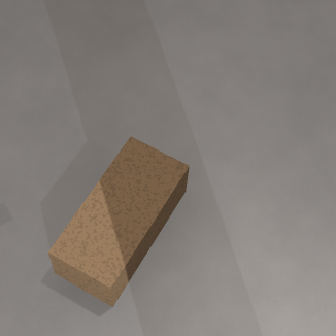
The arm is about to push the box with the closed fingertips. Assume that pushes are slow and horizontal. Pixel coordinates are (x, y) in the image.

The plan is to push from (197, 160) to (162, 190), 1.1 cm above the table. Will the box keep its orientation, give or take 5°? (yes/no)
yes
